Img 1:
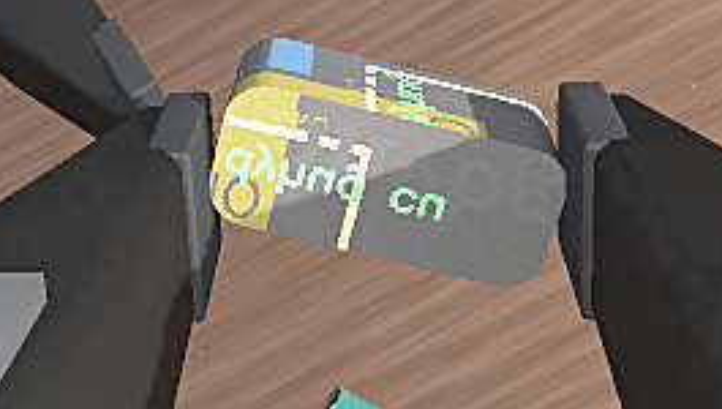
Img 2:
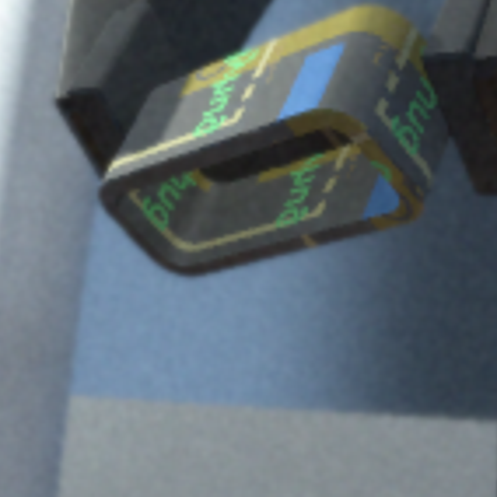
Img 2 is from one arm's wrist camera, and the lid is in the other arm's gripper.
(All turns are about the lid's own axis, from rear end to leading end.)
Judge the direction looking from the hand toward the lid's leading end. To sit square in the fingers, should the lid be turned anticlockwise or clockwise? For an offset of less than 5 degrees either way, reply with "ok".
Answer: Anticlockwise
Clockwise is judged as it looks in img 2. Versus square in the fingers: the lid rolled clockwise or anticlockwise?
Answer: Anticlockwise
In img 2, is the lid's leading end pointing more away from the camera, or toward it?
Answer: Toward
